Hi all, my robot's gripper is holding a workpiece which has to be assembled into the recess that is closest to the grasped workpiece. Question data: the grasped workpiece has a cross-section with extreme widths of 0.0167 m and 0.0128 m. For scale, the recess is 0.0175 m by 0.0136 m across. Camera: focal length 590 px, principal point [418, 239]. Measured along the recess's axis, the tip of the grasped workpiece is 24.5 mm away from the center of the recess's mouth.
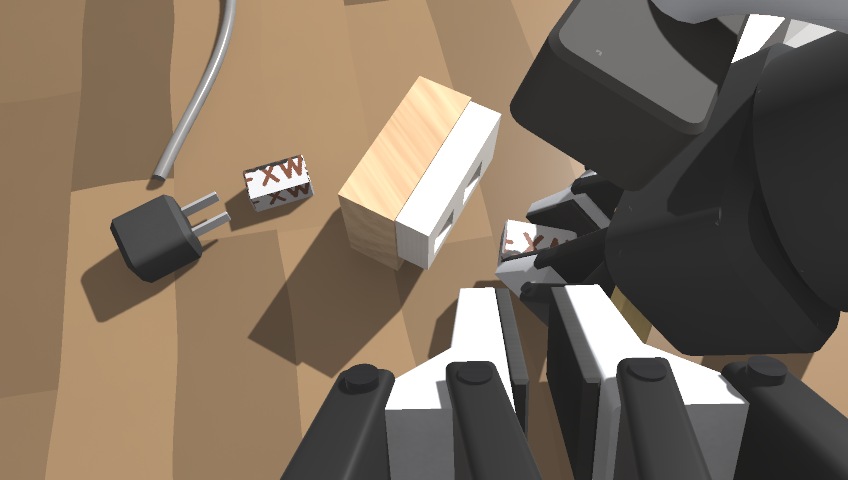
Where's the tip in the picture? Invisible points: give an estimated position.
[501, 243]
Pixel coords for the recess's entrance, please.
[443, 231]
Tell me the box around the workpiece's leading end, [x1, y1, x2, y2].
[497, 221, 505, 265]
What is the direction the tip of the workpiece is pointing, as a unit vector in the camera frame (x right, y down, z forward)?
[-0.98, -0.18, 0.05]
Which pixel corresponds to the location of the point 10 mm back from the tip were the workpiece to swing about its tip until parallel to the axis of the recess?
[523, 253]
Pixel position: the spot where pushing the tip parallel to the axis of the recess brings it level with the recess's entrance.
[449, 219]
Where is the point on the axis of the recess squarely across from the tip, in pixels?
[495, 256]
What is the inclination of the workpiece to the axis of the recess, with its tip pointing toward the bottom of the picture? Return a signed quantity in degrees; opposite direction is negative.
15
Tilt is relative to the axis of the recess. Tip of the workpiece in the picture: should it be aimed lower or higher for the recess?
higher
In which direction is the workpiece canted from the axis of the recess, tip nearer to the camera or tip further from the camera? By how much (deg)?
Nearer, 10 degrees
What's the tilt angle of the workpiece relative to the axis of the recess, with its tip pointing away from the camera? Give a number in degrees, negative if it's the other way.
-10
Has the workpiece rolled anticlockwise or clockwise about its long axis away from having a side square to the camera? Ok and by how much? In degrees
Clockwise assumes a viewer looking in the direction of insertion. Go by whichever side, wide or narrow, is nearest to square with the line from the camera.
Clockwise, 32 degrees
